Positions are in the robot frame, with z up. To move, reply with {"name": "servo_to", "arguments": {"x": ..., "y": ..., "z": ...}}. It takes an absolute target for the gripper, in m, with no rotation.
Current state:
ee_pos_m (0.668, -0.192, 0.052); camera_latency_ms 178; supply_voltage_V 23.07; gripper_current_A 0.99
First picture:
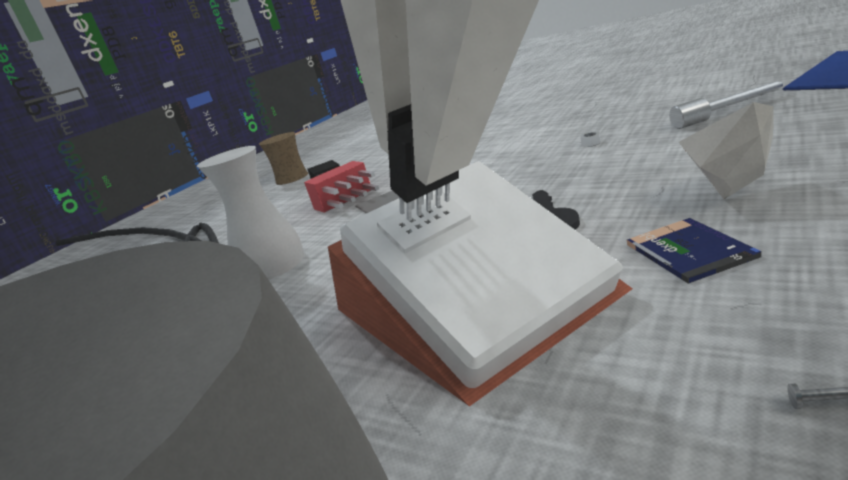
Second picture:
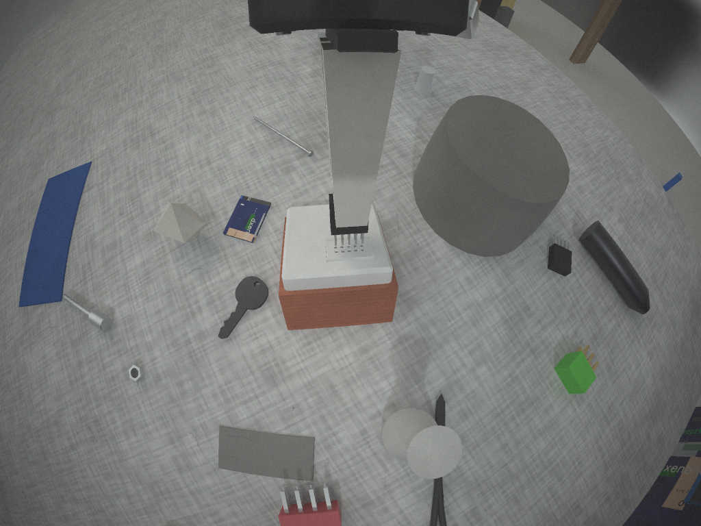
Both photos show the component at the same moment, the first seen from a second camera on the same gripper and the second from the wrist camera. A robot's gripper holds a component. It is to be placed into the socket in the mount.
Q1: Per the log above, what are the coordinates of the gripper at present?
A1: (0.668, -0.192, 0.052)
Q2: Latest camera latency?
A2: 178 ms
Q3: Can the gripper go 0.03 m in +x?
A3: {"name": "servo_to", "arguments": {"x": 0.698, "y": -0.192, "z": 0.052}}
